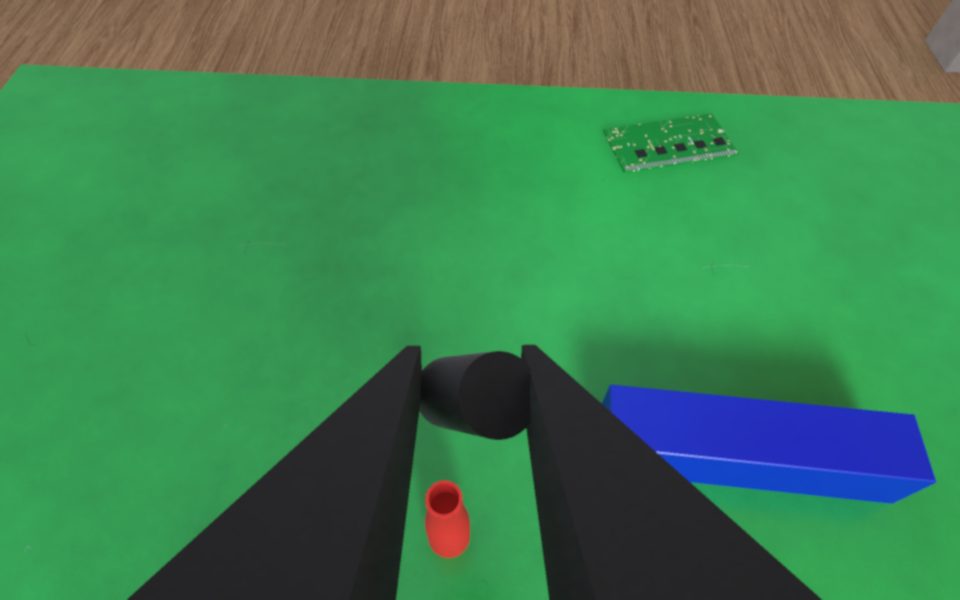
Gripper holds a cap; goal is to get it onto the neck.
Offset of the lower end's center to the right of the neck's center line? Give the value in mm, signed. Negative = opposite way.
4.7

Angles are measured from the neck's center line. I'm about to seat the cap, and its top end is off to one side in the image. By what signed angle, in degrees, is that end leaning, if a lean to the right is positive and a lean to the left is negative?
18°

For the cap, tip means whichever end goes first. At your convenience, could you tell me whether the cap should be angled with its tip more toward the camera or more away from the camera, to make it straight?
Toward

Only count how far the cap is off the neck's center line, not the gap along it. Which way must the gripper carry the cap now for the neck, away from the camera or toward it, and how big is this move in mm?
Toward the camera, 1.0 mm.

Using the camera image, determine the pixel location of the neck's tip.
[443, 498]

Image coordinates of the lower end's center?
[448, 392]

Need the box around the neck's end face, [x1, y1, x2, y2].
[425, 480, 462, 517]

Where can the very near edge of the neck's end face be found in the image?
[445, 517]

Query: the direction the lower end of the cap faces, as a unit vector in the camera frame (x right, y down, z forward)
[-0.37, 0.12, 0.92]

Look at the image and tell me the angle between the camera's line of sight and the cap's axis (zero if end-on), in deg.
19

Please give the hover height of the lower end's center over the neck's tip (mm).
85.4

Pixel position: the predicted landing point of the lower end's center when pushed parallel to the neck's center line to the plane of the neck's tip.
[456, 494]

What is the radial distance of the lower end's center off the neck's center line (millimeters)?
4.8
